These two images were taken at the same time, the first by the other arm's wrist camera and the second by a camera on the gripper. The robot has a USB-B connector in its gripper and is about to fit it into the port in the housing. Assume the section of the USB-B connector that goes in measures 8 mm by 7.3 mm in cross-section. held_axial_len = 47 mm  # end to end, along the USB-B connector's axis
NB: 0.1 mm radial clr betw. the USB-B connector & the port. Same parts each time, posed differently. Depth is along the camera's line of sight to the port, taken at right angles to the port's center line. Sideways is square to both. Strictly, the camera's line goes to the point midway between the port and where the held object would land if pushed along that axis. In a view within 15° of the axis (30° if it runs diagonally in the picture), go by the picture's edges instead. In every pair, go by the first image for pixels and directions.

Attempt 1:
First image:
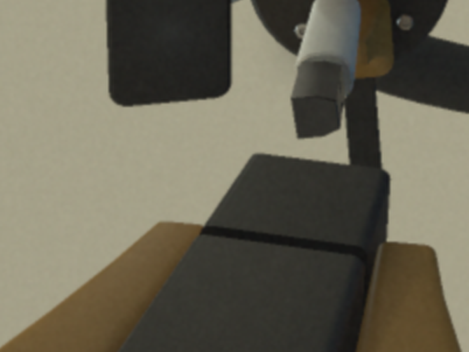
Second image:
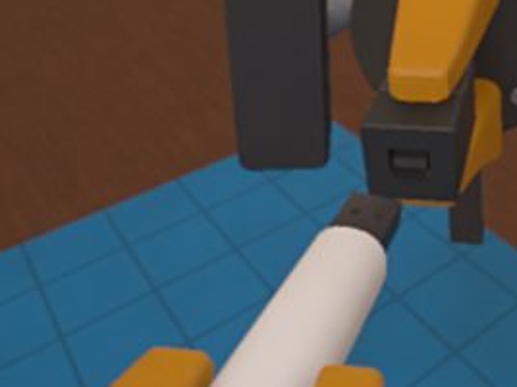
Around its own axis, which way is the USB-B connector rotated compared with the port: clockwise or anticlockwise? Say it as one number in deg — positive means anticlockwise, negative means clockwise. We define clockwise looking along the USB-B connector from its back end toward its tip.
-8
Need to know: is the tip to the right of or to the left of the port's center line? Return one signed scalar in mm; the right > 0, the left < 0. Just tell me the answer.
-7
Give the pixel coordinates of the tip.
(316, 117)
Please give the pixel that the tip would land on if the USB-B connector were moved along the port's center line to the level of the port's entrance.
(260, 215)

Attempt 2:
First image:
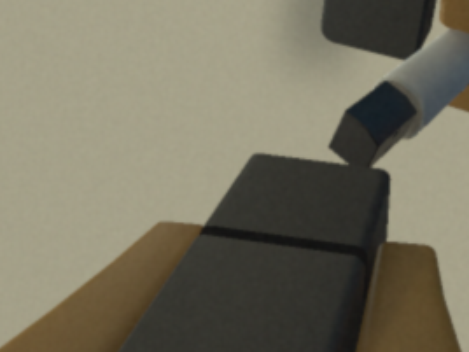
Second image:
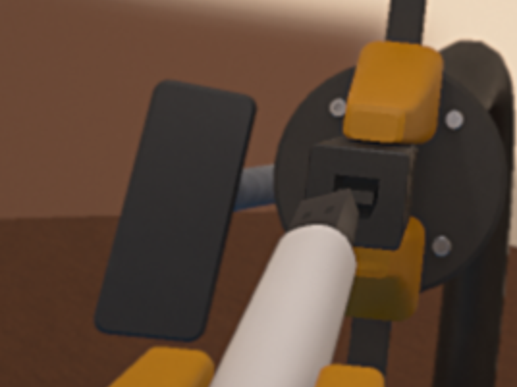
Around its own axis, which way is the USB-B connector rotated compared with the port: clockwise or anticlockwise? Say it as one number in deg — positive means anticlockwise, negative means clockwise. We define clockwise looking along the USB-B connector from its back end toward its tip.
+22
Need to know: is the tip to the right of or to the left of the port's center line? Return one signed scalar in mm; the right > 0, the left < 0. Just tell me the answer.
0
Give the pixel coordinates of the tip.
(353, 144)
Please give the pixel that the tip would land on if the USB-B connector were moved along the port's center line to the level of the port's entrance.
(324, 213)
